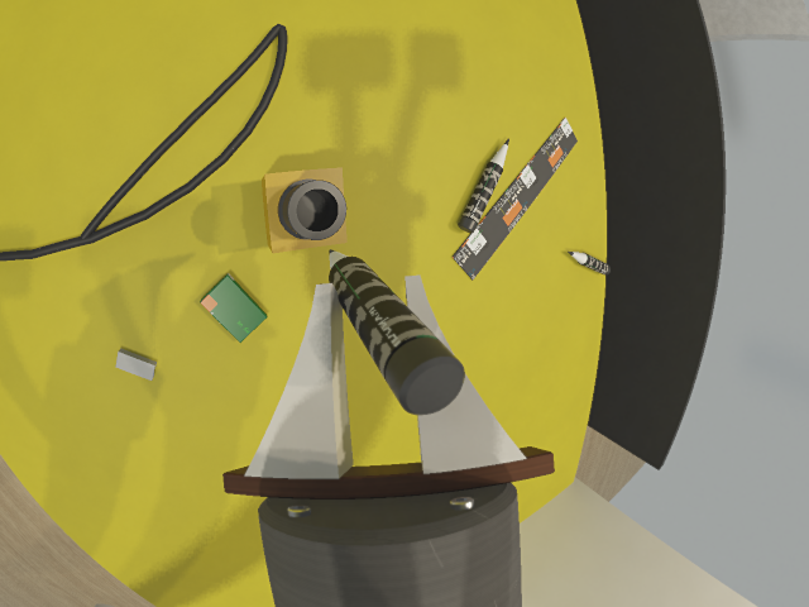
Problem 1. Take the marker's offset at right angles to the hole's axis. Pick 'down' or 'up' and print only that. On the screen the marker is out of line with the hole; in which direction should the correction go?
up
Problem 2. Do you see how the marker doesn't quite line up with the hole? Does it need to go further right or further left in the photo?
It needs to go further left.
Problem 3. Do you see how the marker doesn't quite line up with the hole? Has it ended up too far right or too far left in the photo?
It's ended up too far right.
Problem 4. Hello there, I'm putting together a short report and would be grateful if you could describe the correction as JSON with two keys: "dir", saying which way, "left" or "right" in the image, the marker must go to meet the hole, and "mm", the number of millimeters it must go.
{"dir": "left", "mm": 1.0}
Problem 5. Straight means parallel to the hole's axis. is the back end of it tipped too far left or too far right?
left
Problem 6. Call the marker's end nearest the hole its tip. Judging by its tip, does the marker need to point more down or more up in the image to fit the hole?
down
